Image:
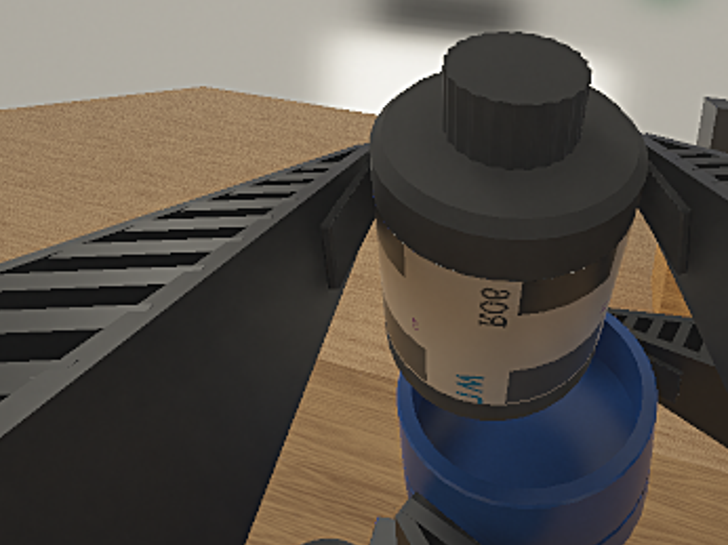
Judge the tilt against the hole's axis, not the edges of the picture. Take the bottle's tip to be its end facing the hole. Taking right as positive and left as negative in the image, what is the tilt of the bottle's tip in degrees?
-5°

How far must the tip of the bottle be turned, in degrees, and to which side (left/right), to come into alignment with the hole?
5 degrees, right

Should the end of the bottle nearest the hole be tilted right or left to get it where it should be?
right

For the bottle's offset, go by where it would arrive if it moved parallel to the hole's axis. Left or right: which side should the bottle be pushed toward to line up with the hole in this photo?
right

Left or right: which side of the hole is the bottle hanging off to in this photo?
left

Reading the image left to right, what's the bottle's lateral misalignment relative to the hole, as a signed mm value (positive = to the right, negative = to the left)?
-7.6 mm

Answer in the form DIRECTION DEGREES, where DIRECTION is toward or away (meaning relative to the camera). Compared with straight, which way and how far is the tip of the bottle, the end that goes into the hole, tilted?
away 14

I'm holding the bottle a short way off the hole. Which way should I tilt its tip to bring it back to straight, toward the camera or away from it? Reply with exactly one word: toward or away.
toward

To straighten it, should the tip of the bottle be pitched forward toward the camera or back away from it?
The tip should be pitched forward toward the camera.

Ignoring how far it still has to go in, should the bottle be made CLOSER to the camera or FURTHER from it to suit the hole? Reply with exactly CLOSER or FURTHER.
CLOSER
